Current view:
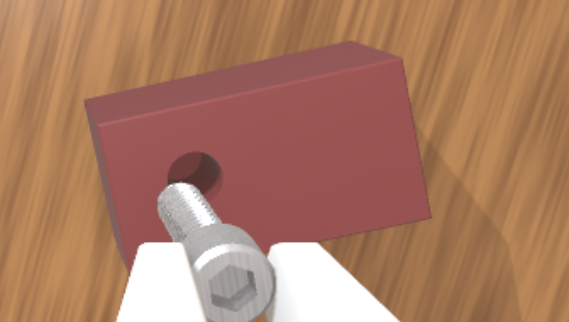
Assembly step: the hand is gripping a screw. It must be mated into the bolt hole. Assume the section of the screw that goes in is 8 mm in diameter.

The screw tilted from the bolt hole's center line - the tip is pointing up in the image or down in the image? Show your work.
Tip at (179, 203)
30 mm back along its center line: (230, 284)
If it were straight, that would be at (223, 268)
The difference has a component of 16.5 px down in the image
At about 7.01 px/mm, that's 16.5 / 7.01 = 2.4 mm
Its tail end leans asin(2.4 / 30) = 5° that way, so its tip points up in the image
Answer: up

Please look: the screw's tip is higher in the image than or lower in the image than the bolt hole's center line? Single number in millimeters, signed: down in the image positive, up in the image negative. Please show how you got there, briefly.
Tip at (179, 203), bolt hole at (195, 178)
Gap along the axis ≈ 2.2 mm
Pushed straight in, it lands at (177, 199)
Its miss has a component of 21.3 px down in the image
Scale that way ≈ 5.71 px/mm
Offset = 21.3 / 5.71 = 3.7 mm
Answer: 3.7

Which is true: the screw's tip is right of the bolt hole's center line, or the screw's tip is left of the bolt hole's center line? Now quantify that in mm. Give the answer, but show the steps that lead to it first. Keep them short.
Tip at (179, 203), bolt hole at (195, 178)
Gap along the axis ≈ 2.2 mm
Pushed straight in, it lands at (177, 199)
Its miss has a component of 17.5 px left
Scale that way ≈ 5.91 px/mm
Offset = 17.5 / 5.91 = 3.0 mm
Answer: 3.0 mm left

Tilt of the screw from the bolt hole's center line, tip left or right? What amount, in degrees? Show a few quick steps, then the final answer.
Tip at (179, 203)
30 mm back along its center line: (230, 284)
If it were straight, that would be at (223, 268)
The difference has a component of 8.0 px right
At about 7.34 px/mm, that's 8.0 / 7.34 = 1.1 mm
Its tail end leans asin(1.1 / 30) = 2° that way, so its tip points left
Answer: 2° left
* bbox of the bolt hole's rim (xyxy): [167, 151, 222, 205]
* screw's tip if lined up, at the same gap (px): (197, 182)
